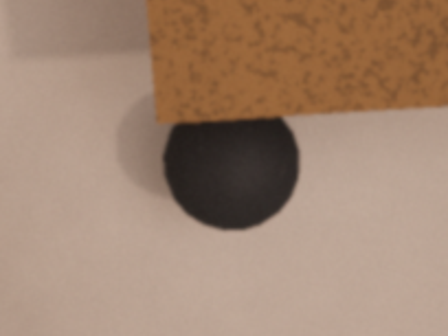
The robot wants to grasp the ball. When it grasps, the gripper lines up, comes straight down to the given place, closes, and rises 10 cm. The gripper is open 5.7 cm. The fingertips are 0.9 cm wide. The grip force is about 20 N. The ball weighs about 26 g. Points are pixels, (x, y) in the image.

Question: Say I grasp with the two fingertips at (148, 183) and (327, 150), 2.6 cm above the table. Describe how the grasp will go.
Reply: It's held firmly, and lifts cleanly.
